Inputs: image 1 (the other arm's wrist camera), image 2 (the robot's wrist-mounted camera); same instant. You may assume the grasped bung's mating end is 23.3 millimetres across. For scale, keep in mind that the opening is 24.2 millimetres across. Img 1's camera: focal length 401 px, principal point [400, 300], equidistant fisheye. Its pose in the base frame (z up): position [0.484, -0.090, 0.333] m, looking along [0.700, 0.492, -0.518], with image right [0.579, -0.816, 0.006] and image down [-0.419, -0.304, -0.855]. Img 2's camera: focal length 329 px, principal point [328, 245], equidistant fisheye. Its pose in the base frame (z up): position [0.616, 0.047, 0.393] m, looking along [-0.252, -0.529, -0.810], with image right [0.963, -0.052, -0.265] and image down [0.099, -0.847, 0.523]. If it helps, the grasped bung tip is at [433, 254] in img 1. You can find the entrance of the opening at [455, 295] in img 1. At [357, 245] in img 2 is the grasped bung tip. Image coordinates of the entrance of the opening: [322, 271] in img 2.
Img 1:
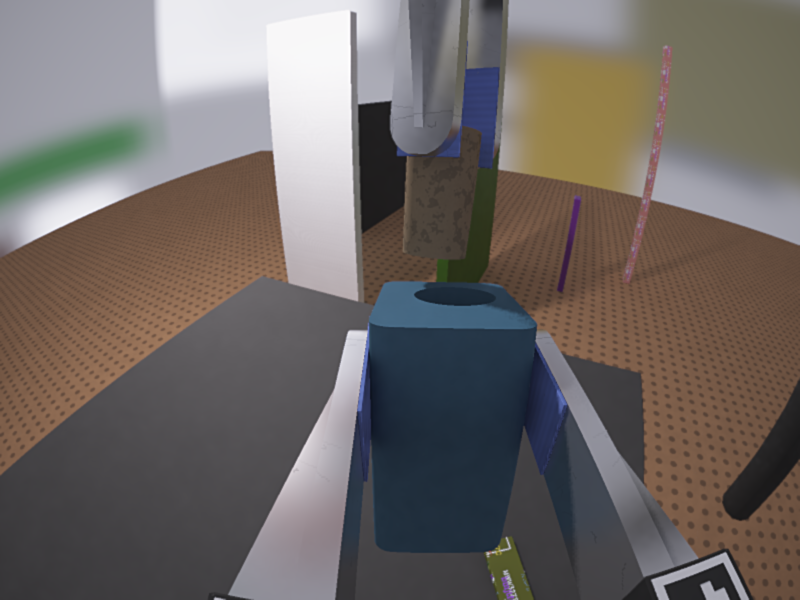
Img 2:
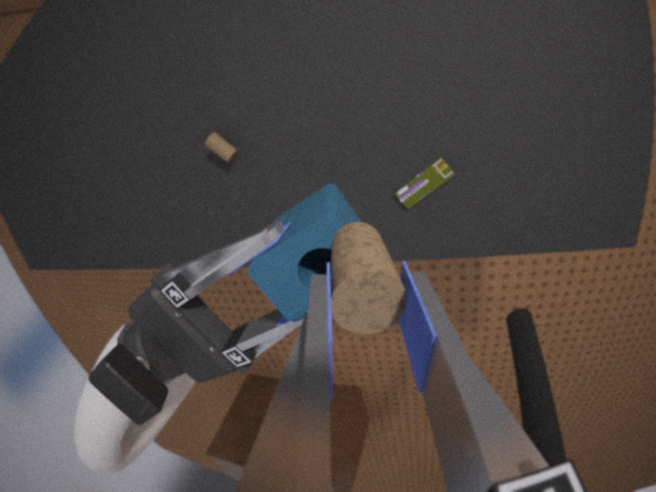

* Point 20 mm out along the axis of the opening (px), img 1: [457, 227]
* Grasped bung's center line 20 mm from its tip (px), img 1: [439, 195]
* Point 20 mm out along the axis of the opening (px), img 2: [320, 292]
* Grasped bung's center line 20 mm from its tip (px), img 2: [361, 269]
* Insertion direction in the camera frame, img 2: [0.02, -0.38, 0.92]
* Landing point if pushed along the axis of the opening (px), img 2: [355, 237]
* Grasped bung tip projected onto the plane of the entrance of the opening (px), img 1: [433, 280]
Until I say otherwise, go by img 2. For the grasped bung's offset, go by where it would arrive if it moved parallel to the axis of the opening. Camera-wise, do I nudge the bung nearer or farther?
farther
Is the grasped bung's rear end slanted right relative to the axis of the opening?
Yes
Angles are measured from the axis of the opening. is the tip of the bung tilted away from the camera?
no
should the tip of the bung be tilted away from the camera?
yes
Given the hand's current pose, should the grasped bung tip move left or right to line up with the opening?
Left
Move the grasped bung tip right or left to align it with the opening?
Left
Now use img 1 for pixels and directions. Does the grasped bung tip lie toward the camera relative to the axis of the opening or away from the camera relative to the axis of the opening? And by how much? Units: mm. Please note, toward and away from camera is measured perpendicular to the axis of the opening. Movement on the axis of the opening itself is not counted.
Away, 21.7 mm
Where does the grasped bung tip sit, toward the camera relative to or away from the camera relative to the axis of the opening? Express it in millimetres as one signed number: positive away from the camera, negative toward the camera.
+21.7
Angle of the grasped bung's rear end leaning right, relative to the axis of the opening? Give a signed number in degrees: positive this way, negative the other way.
+4
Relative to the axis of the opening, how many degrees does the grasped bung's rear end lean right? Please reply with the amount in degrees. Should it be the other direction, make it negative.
+4
